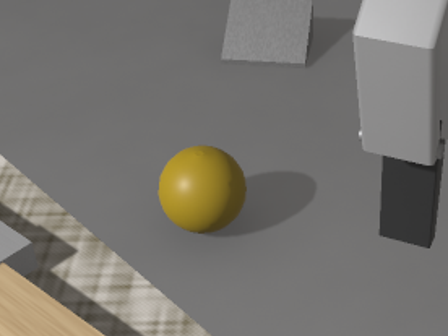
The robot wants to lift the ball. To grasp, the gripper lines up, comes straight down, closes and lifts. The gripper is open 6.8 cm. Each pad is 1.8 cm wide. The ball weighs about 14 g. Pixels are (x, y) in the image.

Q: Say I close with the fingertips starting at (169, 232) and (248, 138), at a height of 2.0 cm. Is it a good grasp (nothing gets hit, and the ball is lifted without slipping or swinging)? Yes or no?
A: Yes
